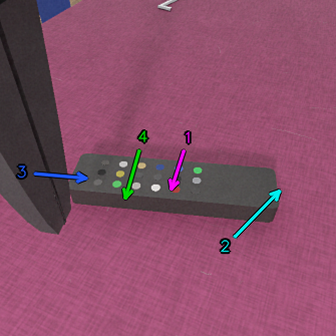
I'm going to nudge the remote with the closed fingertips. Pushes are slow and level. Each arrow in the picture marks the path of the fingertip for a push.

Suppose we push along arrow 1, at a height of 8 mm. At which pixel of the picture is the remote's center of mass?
[172, 185]

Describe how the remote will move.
It slides along with almost no turn.
